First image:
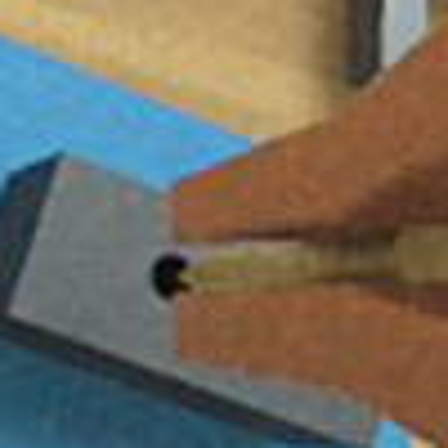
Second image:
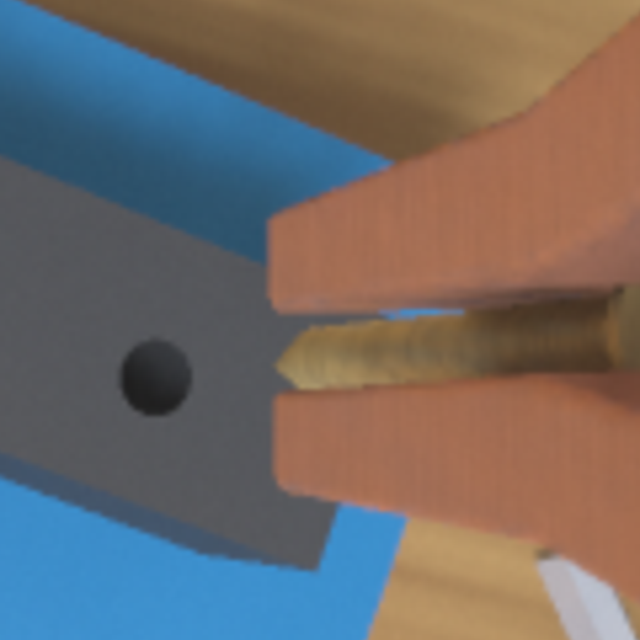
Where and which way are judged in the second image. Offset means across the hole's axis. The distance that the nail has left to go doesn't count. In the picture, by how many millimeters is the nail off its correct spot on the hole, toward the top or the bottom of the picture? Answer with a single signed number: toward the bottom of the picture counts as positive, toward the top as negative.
-0.8 mm

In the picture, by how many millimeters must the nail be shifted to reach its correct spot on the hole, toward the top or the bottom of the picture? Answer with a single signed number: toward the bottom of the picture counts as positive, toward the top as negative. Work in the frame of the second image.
+0.8 mm

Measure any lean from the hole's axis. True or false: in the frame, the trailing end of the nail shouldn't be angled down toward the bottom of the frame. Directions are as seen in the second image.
False

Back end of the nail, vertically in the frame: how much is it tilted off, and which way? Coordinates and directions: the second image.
2°, up

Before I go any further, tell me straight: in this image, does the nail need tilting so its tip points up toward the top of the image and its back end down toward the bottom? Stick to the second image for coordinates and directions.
Yes

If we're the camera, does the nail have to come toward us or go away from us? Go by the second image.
toward us
